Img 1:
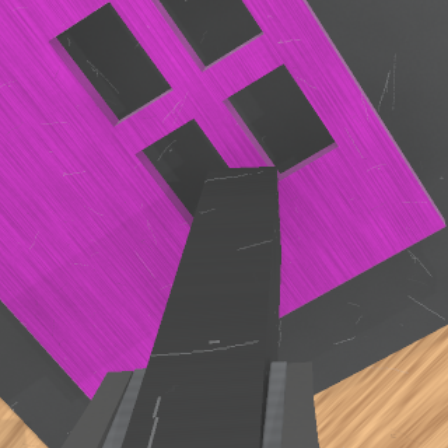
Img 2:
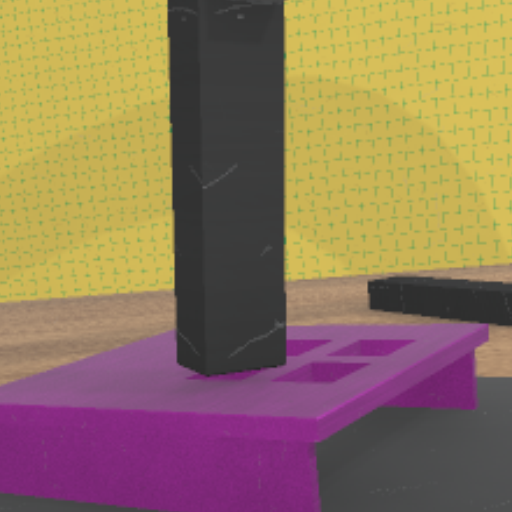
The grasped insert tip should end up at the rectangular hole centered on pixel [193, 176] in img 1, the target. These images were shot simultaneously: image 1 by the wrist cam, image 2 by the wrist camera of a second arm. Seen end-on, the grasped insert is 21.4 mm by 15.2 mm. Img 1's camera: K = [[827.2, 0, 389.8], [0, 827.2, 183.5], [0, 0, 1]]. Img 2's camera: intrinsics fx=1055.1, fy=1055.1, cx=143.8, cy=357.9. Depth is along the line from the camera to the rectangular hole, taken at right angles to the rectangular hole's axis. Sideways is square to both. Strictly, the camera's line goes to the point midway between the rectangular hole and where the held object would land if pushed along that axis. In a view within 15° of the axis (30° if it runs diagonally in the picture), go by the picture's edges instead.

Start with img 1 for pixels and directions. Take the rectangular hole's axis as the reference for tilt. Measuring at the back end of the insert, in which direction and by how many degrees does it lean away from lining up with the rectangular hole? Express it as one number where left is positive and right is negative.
-2.6°
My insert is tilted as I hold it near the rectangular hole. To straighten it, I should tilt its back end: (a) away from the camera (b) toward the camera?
a
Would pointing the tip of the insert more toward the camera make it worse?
No
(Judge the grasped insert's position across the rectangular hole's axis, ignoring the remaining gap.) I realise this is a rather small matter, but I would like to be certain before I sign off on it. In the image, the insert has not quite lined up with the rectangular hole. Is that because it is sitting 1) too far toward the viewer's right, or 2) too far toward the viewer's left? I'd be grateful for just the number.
1
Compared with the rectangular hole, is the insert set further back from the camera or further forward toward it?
Further back
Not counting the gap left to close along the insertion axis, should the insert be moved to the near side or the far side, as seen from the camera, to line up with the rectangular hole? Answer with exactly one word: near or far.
near
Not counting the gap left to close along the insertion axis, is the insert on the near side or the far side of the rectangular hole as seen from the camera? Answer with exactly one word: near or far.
far
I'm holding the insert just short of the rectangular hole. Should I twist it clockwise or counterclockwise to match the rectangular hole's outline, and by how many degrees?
Counterclockwise, 30.7 degrees.
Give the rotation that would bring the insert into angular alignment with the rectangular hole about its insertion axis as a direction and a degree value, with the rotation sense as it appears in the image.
anticlockwise 30.7 deg
